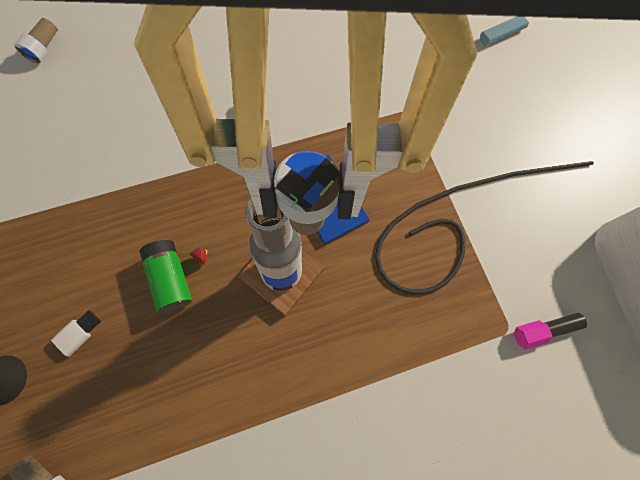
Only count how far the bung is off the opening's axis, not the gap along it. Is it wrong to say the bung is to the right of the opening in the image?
No

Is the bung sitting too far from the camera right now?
No

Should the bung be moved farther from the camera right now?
Yes
